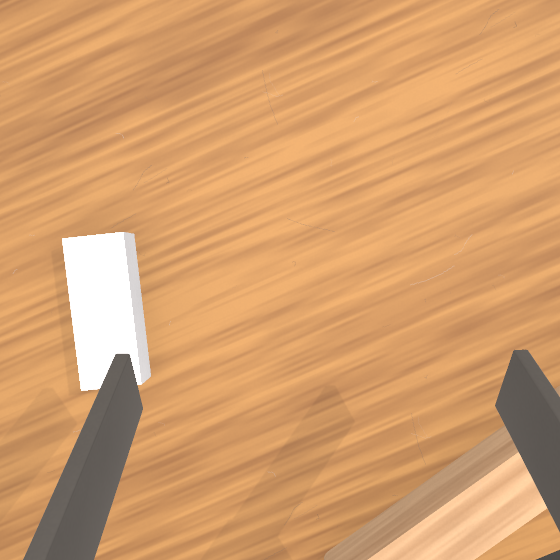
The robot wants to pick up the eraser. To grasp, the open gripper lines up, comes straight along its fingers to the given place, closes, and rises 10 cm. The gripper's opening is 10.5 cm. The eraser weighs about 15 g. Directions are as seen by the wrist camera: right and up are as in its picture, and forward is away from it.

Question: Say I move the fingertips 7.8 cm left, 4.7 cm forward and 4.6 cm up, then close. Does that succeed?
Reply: Yes.

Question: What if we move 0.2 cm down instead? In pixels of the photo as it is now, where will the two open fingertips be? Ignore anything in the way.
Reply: (137, 388) and (502, 384)

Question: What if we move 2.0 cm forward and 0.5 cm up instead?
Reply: (156, 352) and (472, 349)

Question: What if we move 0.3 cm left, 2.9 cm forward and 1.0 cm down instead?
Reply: (153, 391) and (452, 389)

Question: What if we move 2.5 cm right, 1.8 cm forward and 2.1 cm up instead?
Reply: (231, 304) and (551, 301)

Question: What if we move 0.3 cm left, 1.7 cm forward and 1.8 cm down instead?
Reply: (145, 424) and (467, 421)

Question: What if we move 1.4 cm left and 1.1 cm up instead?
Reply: (87, 340) and (451, 337)
